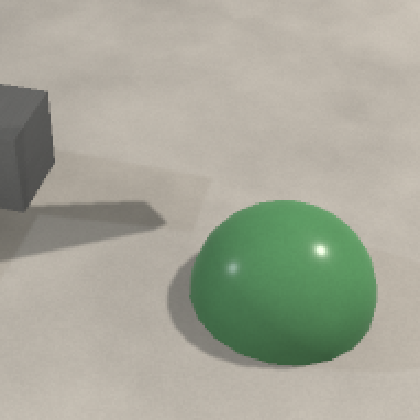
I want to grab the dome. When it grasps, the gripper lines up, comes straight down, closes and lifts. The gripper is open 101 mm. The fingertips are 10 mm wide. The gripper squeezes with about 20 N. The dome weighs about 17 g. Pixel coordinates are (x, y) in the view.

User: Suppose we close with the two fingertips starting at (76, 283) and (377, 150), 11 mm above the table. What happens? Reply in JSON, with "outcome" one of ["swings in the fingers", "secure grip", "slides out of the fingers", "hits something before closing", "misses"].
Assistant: {"outcome": "slides out of the fingers"}
